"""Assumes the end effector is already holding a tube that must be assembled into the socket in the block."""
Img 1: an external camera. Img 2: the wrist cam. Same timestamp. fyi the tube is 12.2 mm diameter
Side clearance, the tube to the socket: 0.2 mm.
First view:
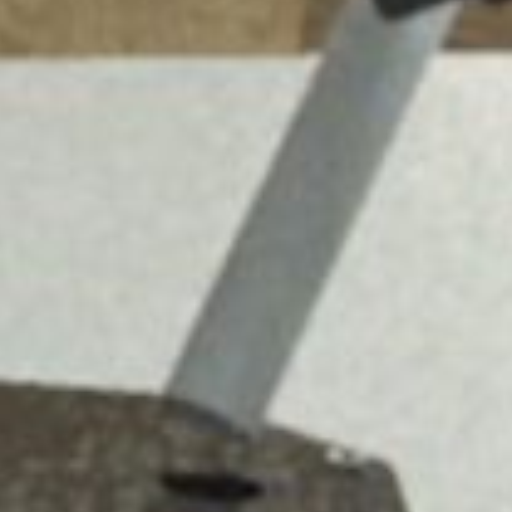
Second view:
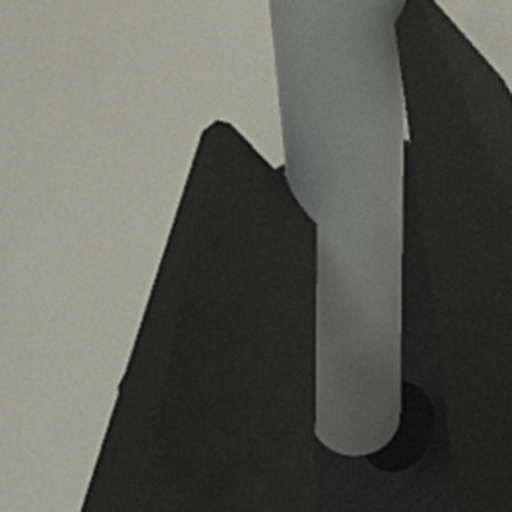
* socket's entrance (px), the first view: (212, 485)
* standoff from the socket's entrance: 8 mm
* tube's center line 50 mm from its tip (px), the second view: (345, 192)
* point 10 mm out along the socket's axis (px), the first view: (221, 401)
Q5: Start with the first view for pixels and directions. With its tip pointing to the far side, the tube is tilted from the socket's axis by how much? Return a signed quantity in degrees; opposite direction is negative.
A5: -29.7
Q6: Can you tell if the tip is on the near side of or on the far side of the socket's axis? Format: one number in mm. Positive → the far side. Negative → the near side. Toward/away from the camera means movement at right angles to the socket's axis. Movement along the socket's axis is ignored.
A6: -1
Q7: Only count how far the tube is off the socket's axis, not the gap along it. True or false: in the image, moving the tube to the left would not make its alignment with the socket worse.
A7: False
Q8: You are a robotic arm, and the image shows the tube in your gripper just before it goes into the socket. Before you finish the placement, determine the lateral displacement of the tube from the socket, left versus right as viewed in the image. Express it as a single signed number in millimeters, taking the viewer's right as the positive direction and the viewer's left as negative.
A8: -2 mm
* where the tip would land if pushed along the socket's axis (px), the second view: (385, 424)
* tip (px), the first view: (205, 420)
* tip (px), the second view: (354, 412)
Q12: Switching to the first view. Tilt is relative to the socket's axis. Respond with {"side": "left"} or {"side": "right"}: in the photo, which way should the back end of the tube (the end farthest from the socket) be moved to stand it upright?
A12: {"side": "left"}
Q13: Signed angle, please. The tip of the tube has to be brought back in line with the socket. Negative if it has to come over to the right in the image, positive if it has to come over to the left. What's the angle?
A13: -18.0°
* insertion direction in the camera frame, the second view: [0.57, 0.43, 0.70]
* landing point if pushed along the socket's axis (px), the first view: (198, 486)
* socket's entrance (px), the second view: (395, 425)
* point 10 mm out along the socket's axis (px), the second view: (355, 409)
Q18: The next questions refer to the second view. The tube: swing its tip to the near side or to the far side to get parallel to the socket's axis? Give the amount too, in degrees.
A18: near side, 24.9°
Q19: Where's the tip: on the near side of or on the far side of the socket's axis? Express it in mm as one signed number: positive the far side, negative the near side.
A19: 2
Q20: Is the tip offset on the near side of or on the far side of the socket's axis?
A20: far side
